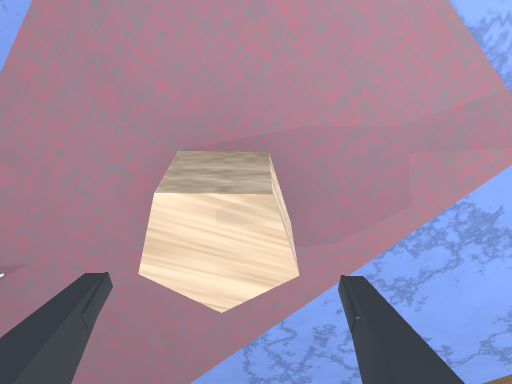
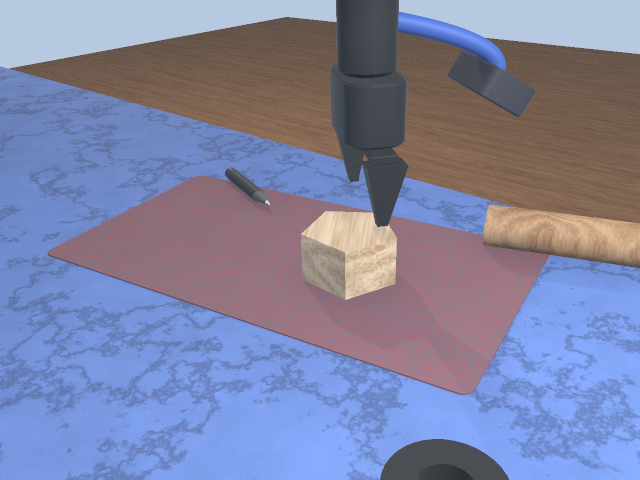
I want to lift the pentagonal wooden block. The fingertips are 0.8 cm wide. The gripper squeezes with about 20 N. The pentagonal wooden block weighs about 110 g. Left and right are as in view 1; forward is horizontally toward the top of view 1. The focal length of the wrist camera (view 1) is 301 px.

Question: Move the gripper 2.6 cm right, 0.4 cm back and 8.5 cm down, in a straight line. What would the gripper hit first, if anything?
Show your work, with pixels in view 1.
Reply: Path of the gripper's tip: (225, 280) to (279, 181)
Height above the table: 7.2 cm to -1.2 cm
After 3.0 cm, a finger hits the pentagonal wooden block at (154, 228).
Answer: The pentagonal wooden block
